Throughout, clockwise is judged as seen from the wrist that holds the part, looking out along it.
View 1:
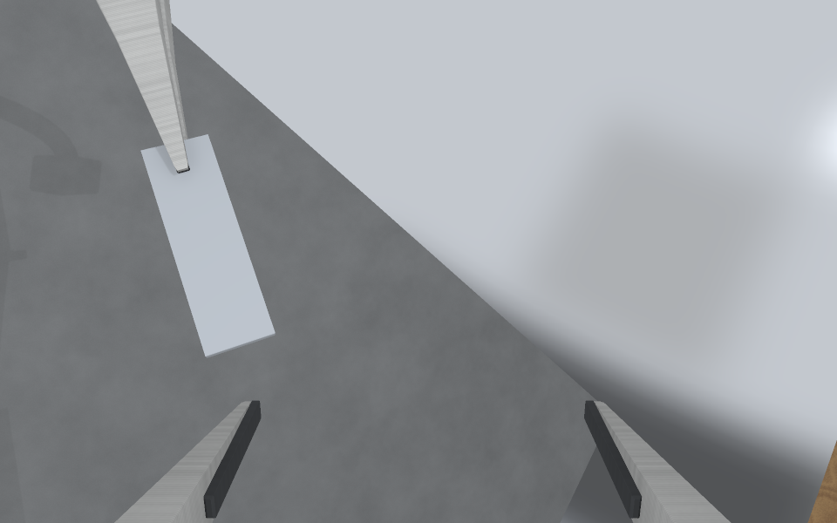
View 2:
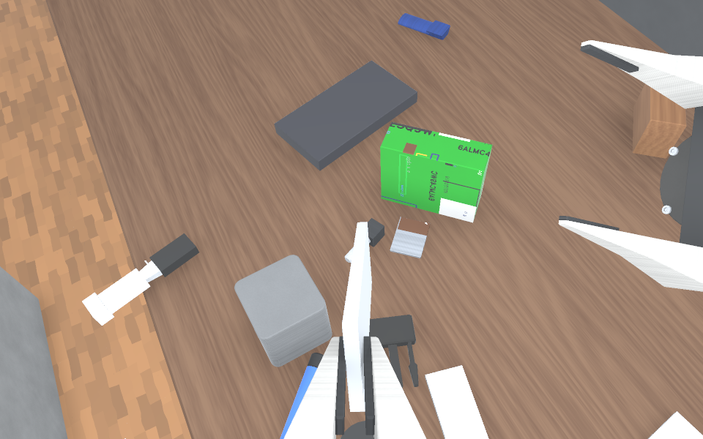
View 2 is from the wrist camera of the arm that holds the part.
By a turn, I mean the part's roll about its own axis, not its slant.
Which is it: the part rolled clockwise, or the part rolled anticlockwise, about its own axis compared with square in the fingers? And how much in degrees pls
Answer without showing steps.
anticlockwise, 4.5°
